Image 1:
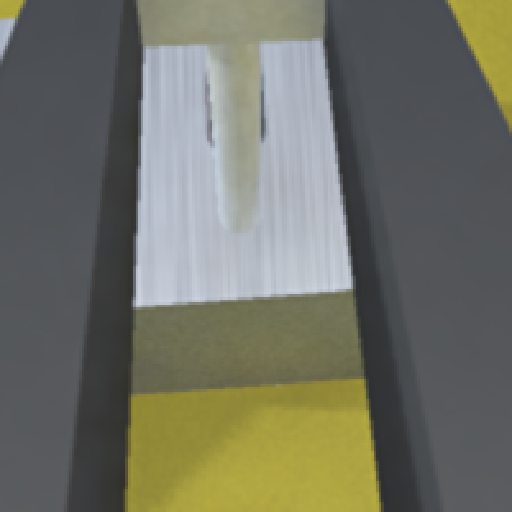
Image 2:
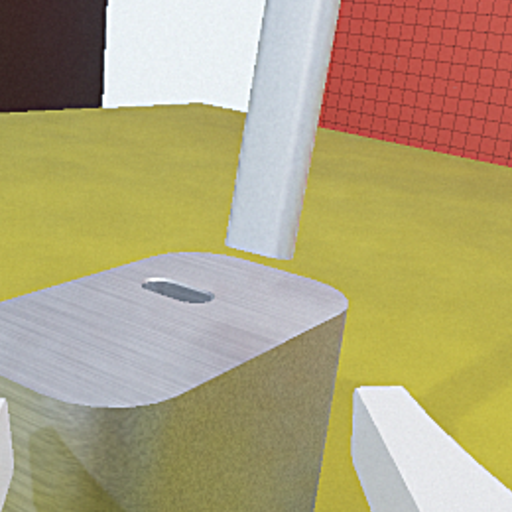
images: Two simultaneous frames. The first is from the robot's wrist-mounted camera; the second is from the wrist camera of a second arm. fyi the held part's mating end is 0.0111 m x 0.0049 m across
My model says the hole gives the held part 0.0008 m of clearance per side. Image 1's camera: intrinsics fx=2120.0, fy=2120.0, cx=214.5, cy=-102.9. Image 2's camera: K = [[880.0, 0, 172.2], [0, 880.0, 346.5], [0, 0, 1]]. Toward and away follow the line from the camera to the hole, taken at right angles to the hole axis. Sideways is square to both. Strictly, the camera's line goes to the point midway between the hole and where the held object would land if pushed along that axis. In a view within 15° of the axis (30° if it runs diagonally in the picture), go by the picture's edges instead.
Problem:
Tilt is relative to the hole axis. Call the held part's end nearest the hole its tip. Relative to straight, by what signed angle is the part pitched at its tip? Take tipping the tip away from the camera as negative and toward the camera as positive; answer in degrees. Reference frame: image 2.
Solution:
+7.4°

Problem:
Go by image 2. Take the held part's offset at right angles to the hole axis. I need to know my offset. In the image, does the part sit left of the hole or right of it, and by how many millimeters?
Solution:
Right of it, 12.0 mm

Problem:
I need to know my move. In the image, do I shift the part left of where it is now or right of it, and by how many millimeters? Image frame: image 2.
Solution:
Left of it, 12.0 mm

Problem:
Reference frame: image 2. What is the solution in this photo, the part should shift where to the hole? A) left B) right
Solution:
A

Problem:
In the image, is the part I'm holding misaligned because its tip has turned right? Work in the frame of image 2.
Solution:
No

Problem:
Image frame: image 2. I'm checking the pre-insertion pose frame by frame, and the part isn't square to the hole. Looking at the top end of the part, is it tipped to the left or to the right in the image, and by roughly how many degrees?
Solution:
To the right, about 3.4°

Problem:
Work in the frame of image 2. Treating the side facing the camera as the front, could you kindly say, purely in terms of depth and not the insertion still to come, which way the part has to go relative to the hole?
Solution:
Toward the back

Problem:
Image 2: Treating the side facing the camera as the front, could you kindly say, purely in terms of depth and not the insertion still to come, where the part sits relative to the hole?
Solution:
In front of it

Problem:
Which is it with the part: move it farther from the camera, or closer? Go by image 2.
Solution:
Move it farther from the camera, 6.3 mm.
